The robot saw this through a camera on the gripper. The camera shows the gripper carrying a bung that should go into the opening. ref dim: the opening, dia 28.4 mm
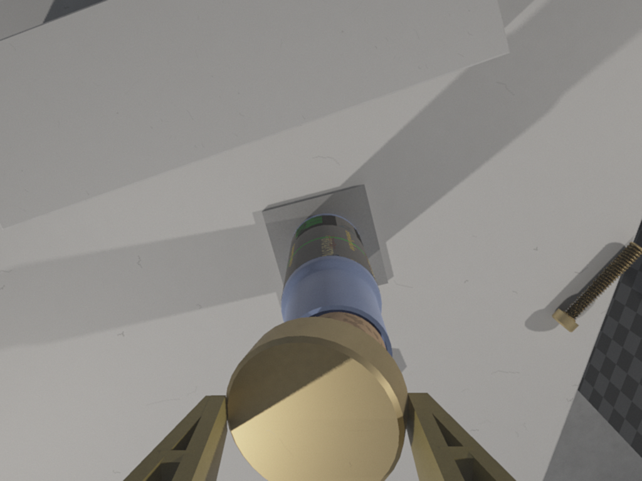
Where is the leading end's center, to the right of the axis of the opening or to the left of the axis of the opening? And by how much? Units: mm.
1.7 mm right

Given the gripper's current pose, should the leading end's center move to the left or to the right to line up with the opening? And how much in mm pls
1.7 mm left

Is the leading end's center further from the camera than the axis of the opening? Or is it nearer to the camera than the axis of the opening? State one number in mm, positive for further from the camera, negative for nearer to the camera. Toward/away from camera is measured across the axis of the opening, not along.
-3.2

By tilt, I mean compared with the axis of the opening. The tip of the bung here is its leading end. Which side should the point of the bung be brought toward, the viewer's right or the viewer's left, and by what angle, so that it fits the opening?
The viewer's left, 15°

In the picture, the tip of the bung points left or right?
right

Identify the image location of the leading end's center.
(342, 354)

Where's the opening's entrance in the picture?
(336, 358)

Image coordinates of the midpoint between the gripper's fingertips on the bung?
(316, 412)

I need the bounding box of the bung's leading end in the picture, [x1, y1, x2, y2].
[299, 312, 386, 394]

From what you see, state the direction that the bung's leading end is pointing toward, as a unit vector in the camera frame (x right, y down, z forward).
[0.25, -0.24, 0.94]

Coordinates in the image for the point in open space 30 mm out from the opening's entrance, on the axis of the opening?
(341, 422)

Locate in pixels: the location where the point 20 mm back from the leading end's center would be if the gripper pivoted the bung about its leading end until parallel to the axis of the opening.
(346, 394)

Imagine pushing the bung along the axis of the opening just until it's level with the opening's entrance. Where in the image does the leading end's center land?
(341, 346)
